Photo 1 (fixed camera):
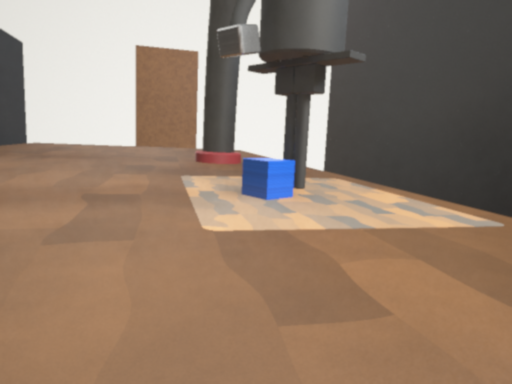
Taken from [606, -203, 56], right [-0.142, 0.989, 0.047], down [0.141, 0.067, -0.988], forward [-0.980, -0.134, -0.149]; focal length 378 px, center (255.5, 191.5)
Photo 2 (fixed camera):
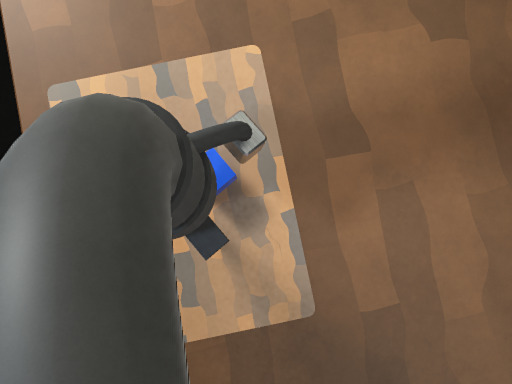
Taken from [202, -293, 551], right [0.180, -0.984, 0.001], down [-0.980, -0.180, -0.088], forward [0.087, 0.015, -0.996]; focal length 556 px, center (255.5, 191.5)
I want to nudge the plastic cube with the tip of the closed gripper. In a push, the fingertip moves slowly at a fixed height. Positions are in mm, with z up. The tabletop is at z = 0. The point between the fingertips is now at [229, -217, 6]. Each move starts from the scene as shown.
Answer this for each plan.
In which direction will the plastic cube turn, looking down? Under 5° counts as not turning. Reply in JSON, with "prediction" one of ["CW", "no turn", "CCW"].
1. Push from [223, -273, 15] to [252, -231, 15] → {"prediction": "CW"}
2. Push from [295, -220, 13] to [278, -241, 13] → {"prediction": "CW"}
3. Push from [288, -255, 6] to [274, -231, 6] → {"prediction": "CCW"}
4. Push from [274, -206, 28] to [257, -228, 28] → {"prediction": "CCW"}
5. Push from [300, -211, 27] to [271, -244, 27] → {"prediction": "CW"}
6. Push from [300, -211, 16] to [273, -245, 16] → {"prediction": "CW"}
